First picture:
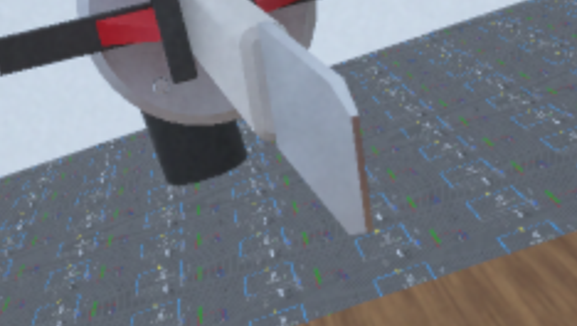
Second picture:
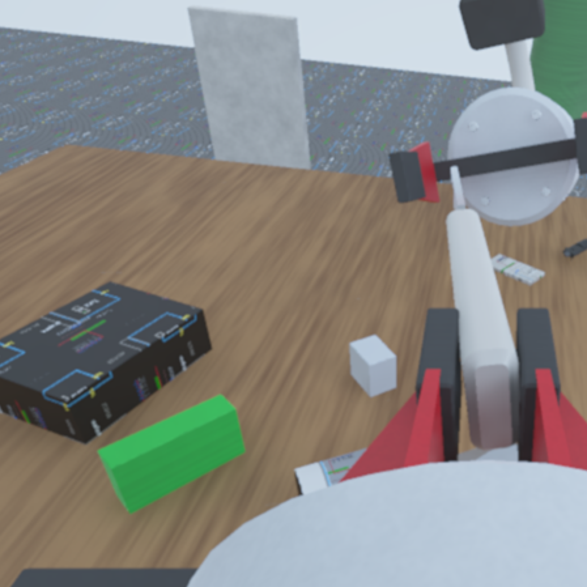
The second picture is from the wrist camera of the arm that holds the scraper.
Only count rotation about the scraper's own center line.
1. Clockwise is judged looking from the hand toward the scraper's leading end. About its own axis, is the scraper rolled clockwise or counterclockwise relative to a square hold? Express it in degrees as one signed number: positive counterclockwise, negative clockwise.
+4

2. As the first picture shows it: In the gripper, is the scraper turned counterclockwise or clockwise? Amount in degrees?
Clockwise, 4 deg

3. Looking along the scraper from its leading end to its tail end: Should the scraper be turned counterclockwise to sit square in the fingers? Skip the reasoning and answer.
Yes

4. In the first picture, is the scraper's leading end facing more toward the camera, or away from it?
Toward
